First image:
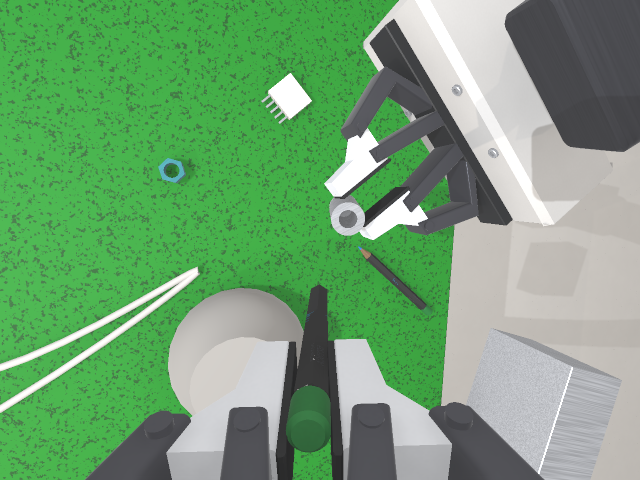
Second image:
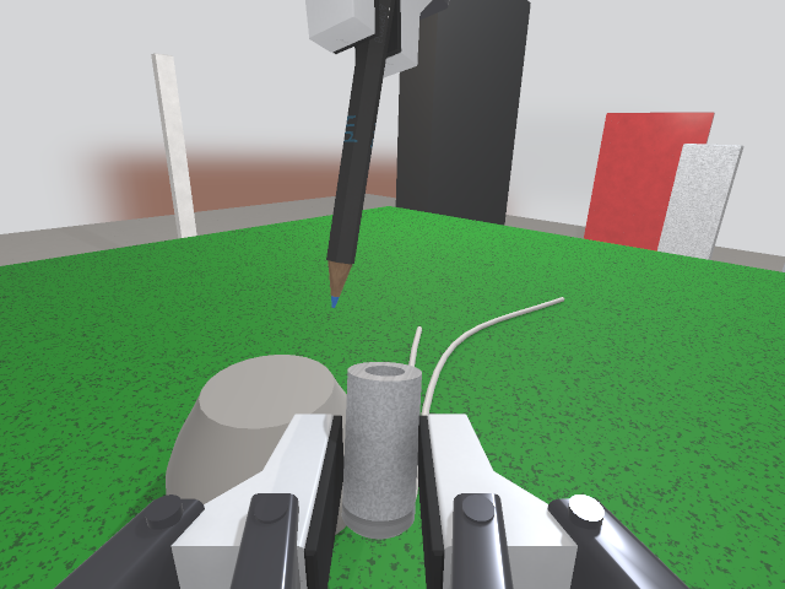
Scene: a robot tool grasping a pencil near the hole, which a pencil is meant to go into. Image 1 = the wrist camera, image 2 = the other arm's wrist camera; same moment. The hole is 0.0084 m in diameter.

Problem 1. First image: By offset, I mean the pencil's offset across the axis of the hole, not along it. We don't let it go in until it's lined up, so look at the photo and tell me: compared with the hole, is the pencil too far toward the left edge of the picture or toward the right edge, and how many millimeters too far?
Toward the left edge, 16.8 mm

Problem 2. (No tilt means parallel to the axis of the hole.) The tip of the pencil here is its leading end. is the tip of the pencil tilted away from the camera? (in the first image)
yes

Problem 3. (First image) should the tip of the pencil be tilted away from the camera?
no

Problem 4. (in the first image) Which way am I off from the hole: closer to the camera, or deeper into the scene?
Deeper into the scene.
